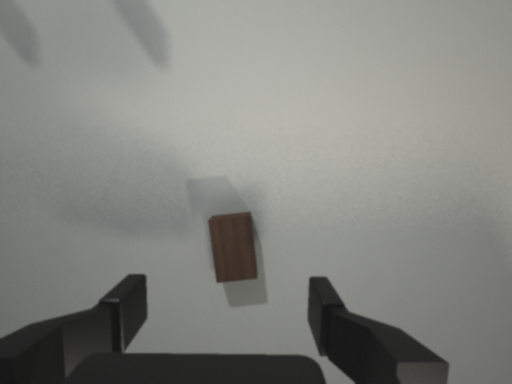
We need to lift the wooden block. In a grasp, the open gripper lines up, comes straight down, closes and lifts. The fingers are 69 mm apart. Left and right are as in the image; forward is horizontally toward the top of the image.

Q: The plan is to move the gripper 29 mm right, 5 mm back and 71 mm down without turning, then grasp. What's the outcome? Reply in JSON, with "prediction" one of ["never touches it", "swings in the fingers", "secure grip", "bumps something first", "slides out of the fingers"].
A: {"prediction": "bumps something first"}
